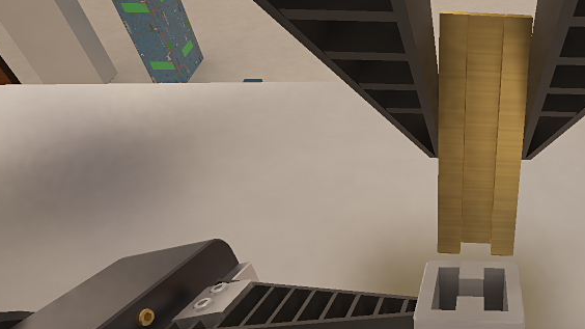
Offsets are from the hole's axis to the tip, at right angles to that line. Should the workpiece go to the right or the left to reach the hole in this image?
The left

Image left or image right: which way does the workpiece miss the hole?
Image right

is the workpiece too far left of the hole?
no

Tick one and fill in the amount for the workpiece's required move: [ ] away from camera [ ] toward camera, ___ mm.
Toward camera, 3.9 mm

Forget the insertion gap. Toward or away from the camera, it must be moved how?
Toward the camera

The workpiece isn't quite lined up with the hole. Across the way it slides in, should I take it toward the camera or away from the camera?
toward
